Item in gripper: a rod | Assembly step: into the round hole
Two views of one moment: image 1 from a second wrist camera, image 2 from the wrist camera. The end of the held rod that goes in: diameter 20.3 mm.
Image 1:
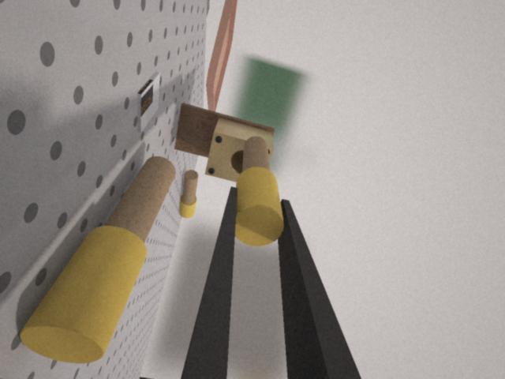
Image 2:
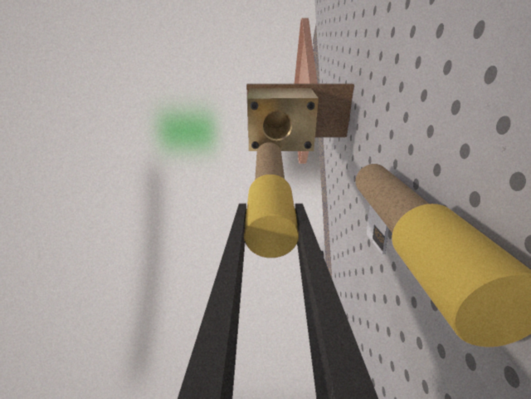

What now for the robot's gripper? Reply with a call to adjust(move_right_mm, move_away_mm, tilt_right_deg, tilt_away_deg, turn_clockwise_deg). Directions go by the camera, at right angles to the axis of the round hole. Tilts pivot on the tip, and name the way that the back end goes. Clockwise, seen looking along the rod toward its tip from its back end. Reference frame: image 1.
adjust(-11.0, 18.5, 0, 0, 0)
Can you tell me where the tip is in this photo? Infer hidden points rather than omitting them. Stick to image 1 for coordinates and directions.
(255, 147)
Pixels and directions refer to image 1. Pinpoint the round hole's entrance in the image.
(242, 162)
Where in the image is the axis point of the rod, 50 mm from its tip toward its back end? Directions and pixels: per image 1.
(256, 173)
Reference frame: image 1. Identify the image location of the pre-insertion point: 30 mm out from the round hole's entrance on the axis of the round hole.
(241, 177)
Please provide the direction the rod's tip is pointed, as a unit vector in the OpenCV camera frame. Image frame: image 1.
[0.00, -0.50, 0.87]
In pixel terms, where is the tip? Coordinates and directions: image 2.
(269, 153)
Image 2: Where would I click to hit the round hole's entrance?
(276, 126)
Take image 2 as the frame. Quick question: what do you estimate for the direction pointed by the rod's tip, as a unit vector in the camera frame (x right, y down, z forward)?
[0.00, -0.50, 0.87]
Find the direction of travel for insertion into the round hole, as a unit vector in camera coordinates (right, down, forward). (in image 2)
[0.00, -0.50, 0.86]
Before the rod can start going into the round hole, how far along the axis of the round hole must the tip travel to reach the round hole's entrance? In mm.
8 mm
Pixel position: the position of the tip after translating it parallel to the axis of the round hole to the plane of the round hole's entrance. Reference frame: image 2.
(268, 150)
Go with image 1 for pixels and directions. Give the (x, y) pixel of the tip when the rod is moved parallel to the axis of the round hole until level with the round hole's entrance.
(255, 143)
